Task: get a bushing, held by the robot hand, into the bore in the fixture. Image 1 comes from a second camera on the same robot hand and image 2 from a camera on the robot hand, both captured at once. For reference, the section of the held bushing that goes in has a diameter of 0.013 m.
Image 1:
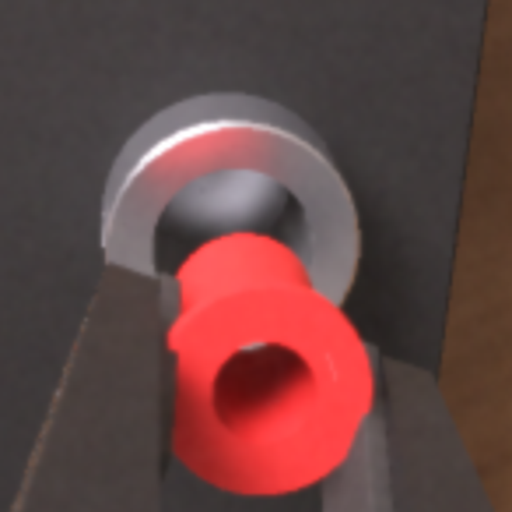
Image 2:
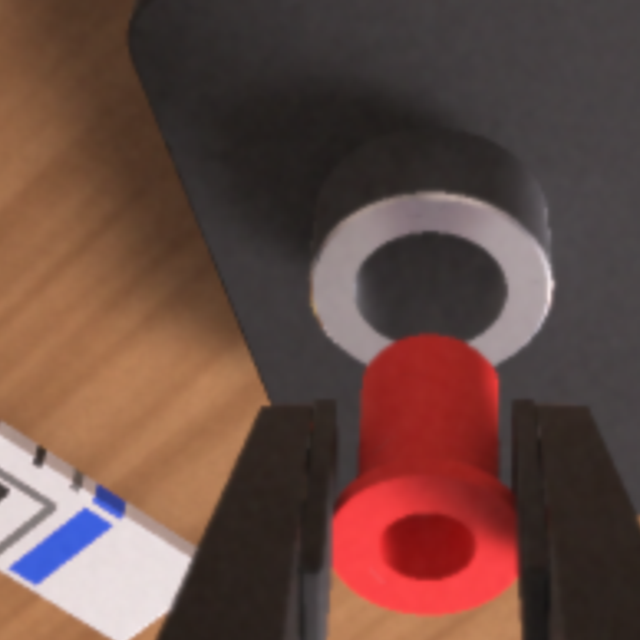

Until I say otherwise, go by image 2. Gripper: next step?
It's lined up and straight, so slide it straight in.
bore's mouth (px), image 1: (233, 247)
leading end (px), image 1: (242, 304)
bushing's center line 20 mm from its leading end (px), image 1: (264, 391)
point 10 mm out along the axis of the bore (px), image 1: (241, 282)
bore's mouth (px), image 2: (430, 291)
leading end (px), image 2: (430, 386)
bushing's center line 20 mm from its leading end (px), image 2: (427, 545)
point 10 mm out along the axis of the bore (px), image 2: (429, 359)
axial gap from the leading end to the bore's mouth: 14 mm
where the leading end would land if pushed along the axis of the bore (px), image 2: (430, 287)
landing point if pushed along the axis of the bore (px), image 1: (230, 252)
